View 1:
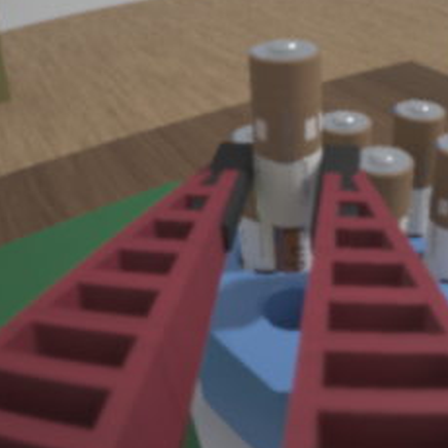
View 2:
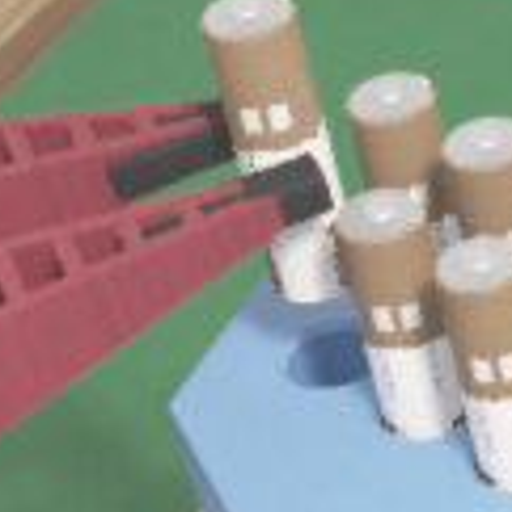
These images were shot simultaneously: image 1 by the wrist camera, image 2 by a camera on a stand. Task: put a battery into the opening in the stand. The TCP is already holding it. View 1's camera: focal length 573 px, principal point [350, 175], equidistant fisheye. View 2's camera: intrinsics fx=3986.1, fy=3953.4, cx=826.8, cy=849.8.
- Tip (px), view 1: [291, 255]
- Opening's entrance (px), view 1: [293, 305]
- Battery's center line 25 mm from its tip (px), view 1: [287, 162]
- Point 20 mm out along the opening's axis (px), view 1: [290, 241]
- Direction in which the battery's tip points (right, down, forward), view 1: [-0.02, 0.87, 0.50]
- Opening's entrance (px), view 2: [333, 353]
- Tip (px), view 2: [317, 276]
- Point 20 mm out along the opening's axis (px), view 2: [307, 255]
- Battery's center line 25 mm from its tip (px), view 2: [282, 148]
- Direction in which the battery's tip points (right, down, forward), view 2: [0.13, 0.70, 0.70]
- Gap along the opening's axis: 15.4 mm
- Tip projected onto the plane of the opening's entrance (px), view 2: [337, 352]
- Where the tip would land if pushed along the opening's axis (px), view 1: [293, 303]
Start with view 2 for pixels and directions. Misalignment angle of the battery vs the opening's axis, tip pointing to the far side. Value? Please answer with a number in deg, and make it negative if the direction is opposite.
0.0
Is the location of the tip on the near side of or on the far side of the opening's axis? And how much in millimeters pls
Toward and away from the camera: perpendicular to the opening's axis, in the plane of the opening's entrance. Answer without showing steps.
Far side, 0.1 mm
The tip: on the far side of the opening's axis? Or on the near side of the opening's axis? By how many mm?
Far side, 0.1 mm
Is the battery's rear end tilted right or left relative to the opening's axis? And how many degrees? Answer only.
Left, 0.1 deg
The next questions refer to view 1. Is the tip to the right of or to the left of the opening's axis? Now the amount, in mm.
Right, 0.1 mm
